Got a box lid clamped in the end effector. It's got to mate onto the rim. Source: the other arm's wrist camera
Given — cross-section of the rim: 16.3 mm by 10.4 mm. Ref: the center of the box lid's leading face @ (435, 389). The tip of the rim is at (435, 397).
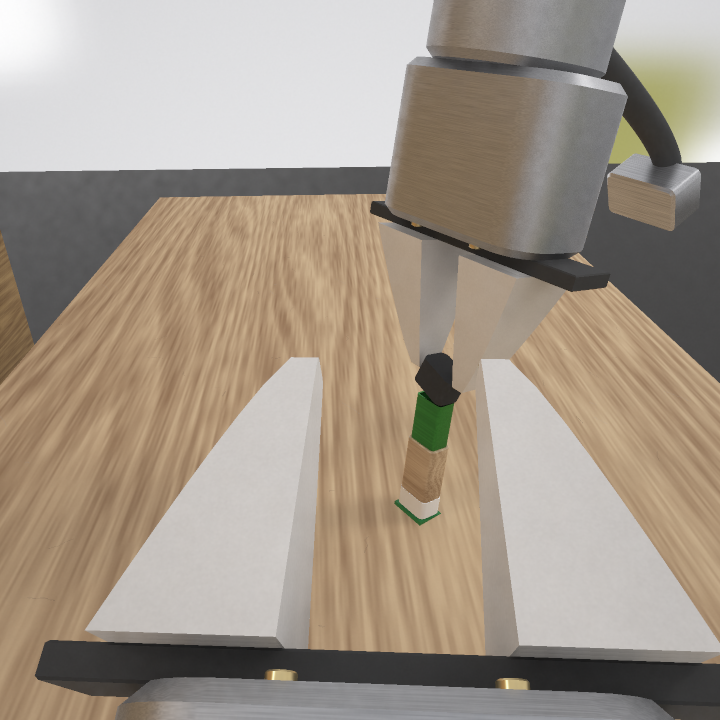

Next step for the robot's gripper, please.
Swing the box lid's back end 15.9° left and 10.5° farther from the camera, pivoting on its leading end. Move the box lid 0.9 mm right and 1.5 mm closer to the camera. Then slide it straight on.
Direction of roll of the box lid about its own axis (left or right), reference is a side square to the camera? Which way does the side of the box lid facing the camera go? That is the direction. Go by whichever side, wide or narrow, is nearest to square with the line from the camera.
Left
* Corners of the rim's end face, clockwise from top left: (416, 392), (432, 388), (455, 402), (439, 407)
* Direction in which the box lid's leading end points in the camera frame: [-0.33, 0.74, 0.59]
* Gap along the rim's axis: 3.5 mm
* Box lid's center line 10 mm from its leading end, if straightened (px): (438, 370)
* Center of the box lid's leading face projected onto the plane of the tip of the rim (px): (434, 395)
